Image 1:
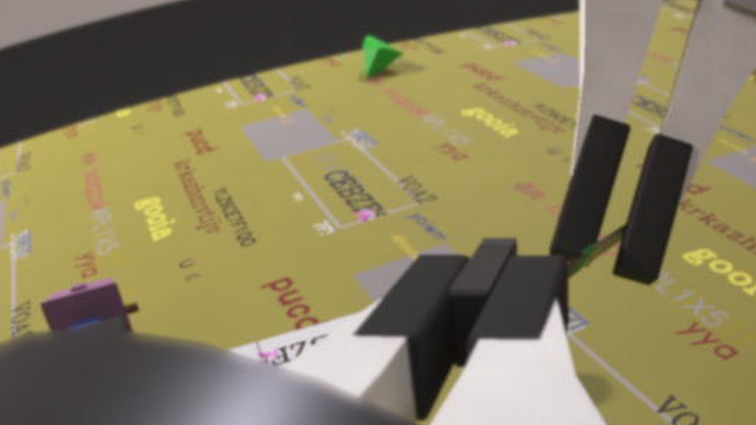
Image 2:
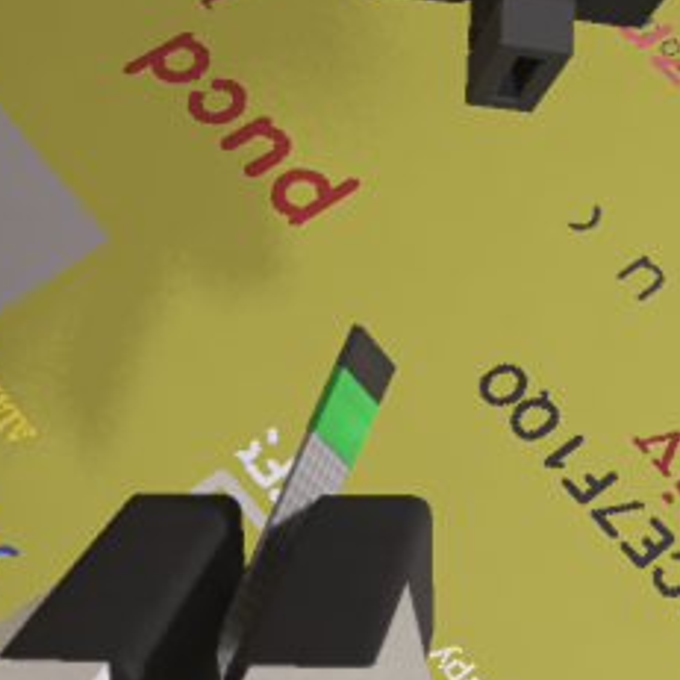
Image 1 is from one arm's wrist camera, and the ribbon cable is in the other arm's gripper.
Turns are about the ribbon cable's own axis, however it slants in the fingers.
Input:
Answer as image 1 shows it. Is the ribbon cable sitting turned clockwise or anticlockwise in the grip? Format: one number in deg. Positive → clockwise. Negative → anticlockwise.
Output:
16
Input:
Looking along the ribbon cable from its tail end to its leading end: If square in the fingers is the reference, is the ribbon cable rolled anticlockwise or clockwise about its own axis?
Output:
anticlockwise
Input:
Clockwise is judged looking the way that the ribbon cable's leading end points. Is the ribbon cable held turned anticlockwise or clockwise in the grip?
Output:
anticlockwise
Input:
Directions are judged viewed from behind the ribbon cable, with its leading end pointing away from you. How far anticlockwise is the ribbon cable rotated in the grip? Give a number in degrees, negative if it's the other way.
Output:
16
